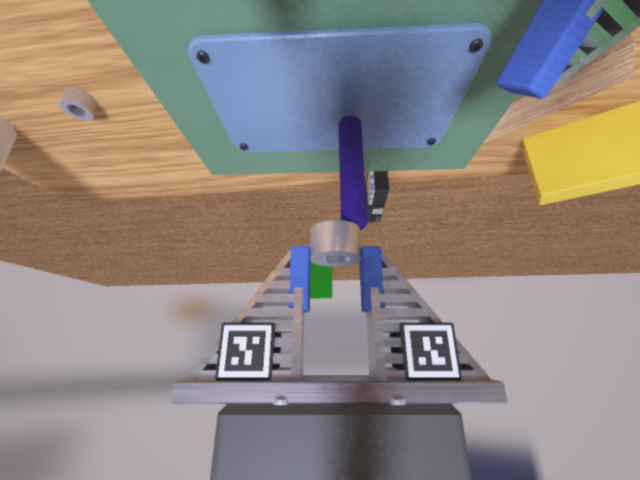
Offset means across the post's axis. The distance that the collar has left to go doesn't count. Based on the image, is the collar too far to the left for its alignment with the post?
Yes
